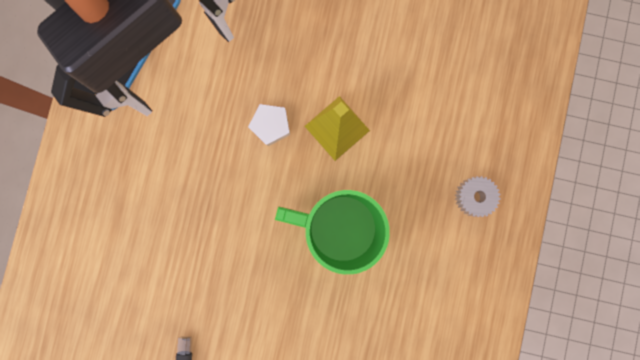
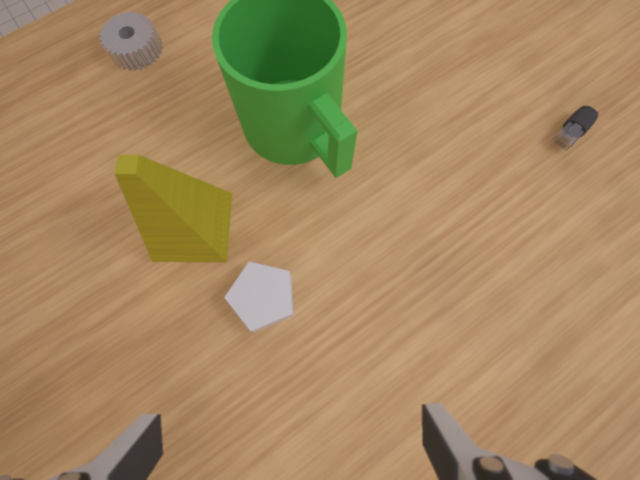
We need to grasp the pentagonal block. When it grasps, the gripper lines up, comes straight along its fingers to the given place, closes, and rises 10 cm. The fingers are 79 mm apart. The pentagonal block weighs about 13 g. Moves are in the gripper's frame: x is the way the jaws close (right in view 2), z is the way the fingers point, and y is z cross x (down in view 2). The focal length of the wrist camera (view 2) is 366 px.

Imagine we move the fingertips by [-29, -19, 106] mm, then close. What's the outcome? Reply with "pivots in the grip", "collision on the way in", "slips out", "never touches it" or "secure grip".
secure grip
